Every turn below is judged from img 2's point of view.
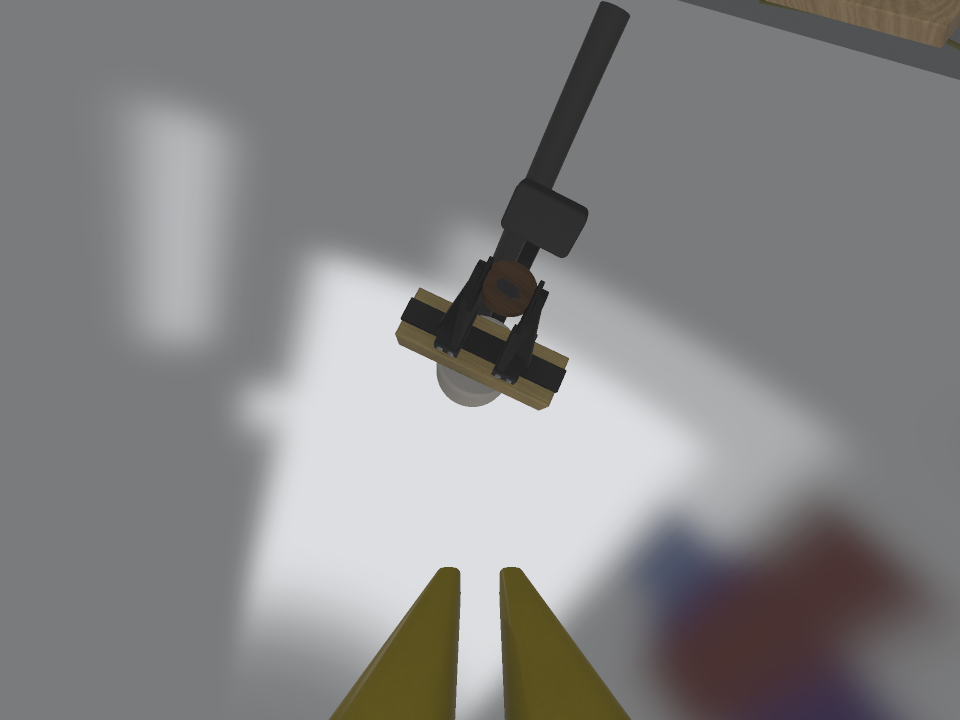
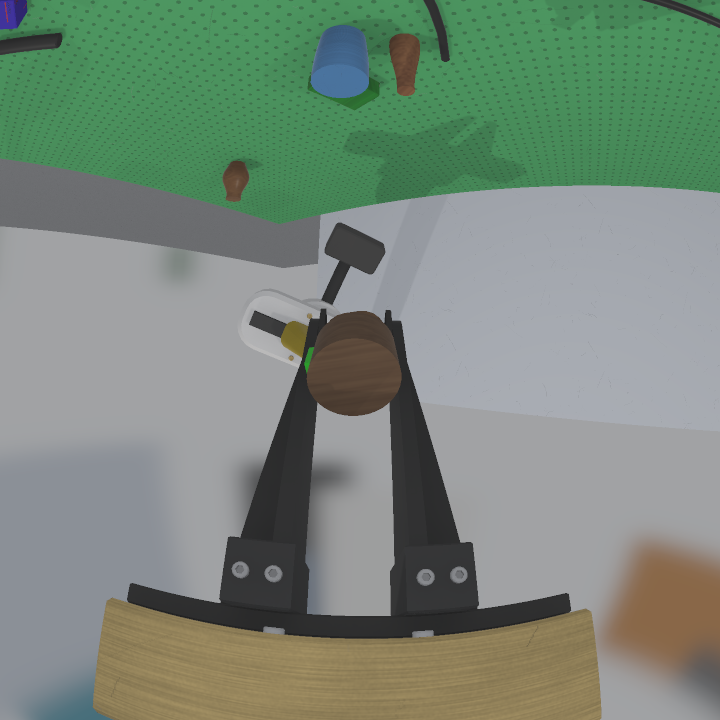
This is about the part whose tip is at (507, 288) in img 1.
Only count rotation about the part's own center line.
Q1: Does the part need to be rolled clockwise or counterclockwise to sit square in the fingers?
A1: Clockwise
